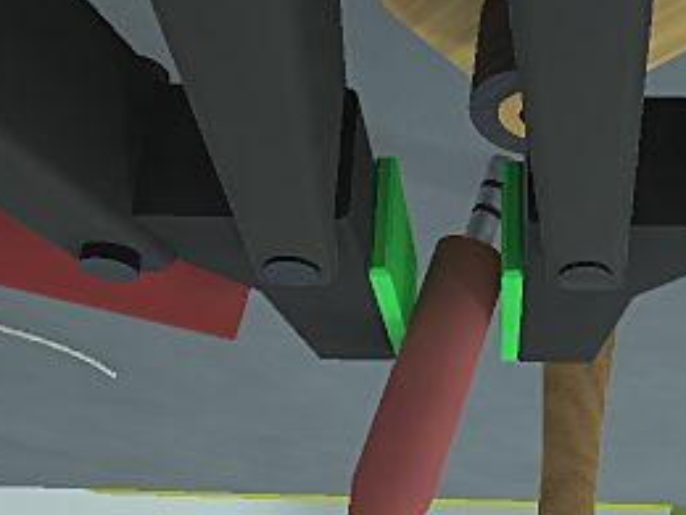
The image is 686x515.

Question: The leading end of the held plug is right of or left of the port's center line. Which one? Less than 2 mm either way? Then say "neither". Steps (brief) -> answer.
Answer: Tip at (505, 160), port at (533, 116)
Gap along the axis ≈ 9.1 mm
Pushed straight in, it lands at (511, 99)
Its miss has a component of 23.9 px left
Scale that way ≈ 7.74 px/mm
Offset = 23.9 / 7.74 = 3.1 mm
=> left
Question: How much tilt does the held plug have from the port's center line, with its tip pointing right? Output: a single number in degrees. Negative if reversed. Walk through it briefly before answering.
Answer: Tip at (505, 160)
30 mm back along its center line: (430, 378)
If it were straight, that would be at (481, 388)
The difference has a component of 51.1 px left
At about 8.95 px/mm, that's 51.1 / 8.95 = 5.7 mm
Its back end leans asin(5.7 / 30) = 11° that way, so its tip points right
=> 11
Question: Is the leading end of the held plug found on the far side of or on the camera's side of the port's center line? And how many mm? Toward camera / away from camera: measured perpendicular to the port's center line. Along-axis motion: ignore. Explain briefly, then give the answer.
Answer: Tip at (505, 160), port at (533, 116)
Gap along the axis ≈ 9.1 mm
Pushed straight in, it lands at (511, 99)
Its miss has a component of 13.9 px towards the camera
Scale that way ≈ 5.17 px/mm
Offset = 13.9 / 5.17 = 2.7 mm
=> camera's side, 2.7 mm
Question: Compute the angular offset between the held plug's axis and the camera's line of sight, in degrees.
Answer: 56°
